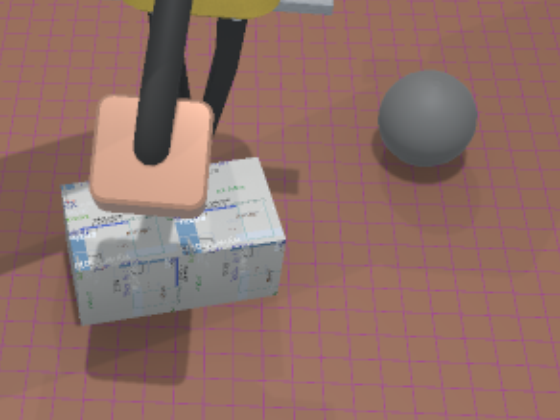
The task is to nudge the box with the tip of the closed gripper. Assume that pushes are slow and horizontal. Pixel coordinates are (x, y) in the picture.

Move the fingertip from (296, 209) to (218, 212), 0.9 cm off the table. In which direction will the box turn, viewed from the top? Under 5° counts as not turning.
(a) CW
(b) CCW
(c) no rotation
b
